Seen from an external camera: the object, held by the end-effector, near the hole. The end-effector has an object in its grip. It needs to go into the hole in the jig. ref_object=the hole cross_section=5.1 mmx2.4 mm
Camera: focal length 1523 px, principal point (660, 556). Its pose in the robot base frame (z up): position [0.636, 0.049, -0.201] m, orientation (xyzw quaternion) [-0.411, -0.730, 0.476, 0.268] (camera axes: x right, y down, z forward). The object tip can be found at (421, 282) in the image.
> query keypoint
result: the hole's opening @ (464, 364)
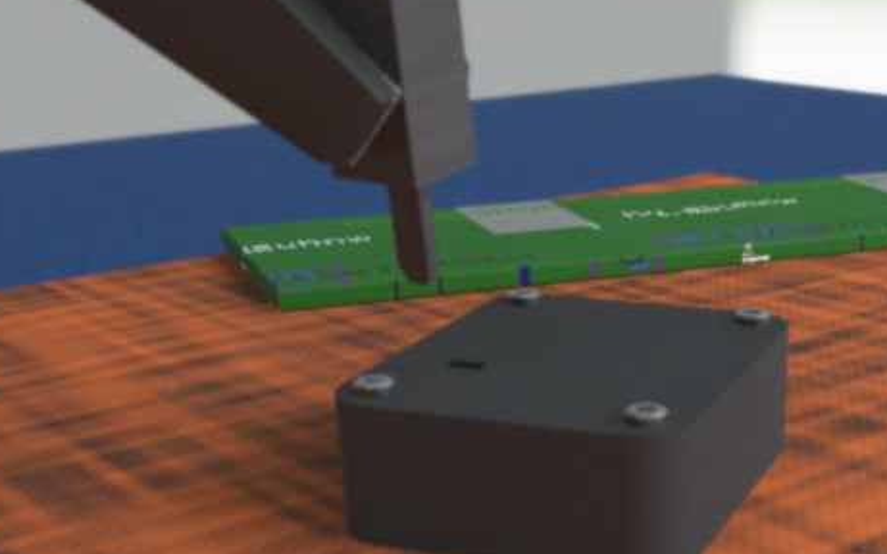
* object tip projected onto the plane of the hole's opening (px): (427, 376)
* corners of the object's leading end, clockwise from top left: (409, 282), (415, 279), (432, 282), (426, 285)
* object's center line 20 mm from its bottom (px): (399, 121)
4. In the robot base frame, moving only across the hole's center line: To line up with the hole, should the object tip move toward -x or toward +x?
-x
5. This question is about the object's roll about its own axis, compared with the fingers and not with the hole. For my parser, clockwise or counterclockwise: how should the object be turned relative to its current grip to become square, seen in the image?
counterclockwise
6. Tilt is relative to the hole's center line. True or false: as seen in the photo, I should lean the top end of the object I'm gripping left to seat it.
False
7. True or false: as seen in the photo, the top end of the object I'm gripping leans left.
True
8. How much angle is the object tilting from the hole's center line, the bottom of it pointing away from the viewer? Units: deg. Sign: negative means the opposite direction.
+6.7
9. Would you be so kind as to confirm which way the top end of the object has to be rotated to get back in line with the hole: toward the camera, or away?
Away
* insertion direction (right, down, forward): [0.00, 0.91, 0.40]
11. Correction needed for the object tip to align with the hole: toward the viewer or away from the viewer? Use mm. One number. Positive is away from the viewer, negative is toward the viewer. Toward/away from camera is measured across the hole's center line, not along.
+5
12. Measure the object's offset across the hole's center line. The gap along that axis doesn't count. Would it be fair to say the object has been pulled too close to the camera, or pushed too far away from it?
pulled
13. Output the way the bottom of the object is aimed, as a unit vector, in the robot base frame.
[-0.13, -0.02, -0.99]
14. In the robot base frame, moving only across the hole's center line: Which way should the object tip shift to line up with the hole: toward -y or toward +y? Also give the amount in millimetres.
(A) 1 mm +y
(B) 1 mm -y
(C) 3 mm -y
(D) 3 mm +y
A
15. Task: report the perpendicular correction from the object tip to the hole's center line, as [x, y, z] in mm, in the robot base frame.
[-6.6, 0.9, 0.0]
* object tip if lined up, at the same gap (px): (459, 273)
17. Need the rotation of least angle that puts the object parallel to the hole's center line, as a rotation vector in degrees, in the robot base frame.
[1, -8, 0]
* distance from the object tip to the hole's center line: 7 mm
